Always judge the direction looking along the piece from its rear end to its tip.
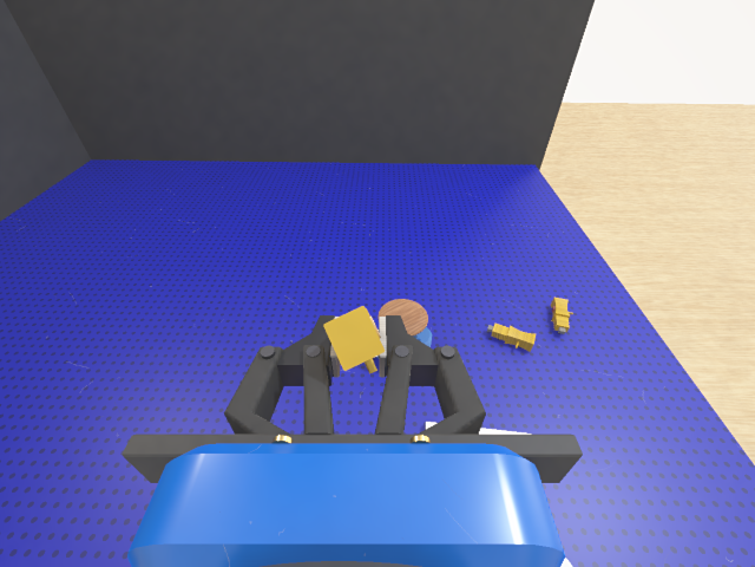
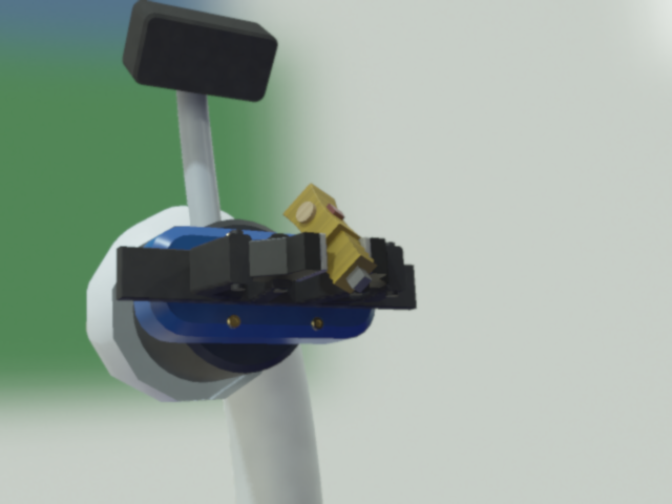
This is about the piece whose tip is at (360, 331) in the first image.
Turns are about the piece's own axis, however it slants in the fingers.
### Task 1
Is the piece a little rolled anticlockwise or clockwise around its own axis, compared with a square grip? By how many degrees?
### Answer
25° anticlockwise

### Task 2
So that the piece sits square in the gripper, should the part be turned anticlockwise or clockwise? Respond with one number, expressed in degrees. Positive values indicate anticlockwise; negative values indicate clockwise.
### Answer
-25
